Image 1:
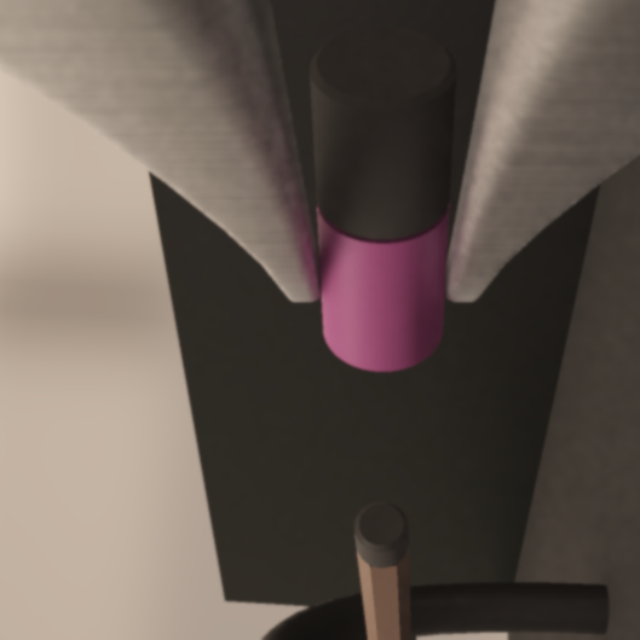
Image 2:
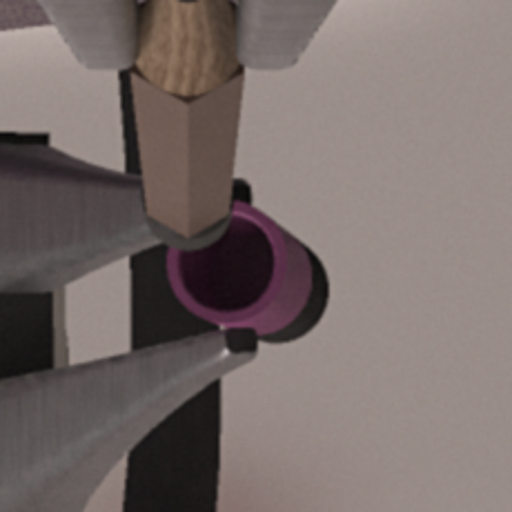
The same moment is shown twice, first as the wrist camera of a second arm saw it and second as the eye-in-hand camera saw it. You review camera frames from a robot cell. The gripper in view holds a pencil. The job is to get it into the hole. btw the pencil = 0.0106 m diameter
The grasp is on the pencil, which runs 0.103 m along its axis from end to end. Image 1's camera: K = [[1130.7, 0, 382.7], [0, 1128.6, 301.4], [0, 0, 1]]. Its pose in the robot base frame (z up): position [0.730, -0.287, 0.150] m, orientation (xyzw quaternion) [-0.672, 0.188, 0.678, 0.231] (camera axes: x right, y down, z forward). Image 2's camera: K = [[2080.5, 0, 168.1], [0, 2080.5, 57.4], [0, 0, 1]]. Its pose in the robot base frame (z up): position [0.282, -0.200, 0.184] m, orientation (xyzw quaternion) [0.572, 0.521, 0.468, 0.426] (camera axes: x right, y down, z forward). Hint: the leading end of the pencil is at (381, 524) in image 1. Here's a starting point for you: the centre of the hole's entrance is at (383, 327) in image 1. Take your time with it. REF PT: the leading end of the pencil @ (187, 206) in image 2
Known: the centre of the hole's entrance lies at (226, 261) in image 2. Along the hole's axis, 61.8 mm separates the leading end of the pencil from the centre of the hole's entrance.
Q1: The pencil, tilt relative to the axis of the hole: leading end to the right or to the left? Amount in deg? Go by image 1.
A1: 2 degrees left
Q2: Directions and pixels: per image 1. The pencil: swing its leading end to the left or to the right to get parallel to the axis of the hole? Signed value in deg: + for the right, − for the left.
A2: 2
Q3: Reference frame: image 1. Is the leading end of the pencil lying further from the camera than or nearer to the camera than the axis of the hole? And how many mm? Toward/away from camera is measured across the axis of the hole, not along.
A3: 6.7 mm further
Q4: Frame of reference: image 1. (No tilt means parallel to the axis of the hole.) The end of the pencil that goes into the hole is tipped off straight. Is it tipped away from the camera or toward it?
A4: toward
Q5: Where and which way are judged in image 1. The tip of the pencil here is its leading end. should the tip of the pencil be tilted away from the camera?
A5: yes
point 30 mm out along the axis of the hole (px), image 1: (383, 450)
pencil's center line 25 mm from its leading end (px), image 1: (384, 570)
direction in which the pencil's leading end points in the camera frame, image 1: [-0.03, -0.56, -0.83]
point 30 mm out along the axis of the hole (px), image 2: (185, 237)
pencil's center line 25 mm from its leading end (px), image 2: (187, 167)
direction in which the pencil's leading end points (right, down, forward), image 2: [0.01, 0.24, 0.97]
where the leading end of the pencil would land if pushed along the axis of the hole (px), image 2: (272, 261)
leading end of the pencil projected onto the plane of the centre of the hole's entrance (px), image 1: (380, 295)
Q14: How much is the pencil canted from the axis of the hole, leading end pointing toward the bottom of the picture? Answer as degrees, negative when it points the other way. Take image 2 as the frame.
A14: 2
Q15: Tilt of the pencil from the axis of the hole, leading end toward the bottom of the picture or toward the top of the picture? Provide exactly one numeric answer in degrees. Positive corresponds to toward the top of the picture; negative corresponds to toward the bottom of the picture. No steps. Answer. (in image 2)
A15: -2
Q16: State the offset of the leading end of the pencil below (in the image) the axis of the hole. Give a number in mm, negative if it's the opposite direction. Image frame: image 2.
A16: 0.2
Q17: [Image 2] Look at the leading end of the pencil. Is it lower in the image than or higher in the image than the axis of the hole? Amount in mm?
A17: 0.2 mm lower
